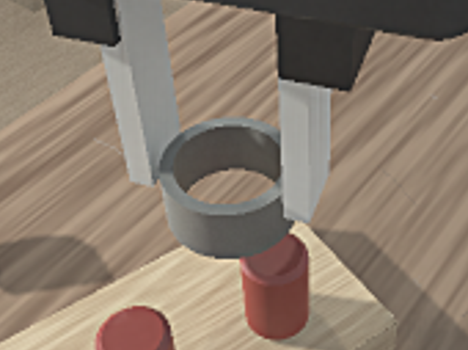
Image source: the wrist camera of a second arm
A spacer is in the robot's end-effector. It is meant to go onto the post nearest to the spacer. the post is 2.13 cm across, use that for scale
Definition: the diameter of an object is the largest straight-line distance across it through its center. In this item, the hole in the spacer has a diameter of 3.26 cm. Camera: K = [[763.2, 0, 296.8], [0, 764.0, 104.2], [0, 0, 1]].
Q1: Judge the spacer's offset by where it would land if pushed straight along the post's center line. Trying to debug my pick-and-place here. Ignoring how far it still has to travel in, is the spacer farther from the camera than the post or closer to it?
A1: Farther

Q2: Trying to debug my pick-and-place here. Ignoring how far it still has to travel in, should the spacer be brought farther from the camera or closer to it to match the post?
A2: Closer

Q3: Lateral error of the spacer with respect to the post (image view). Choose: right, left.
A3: Left

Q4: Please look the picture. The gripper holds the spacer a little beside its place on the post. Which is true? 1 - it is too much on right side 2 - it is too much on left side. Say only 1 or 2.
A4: 2

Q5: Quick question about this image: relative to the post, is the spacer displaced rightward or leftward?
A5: It's displaced leftward.
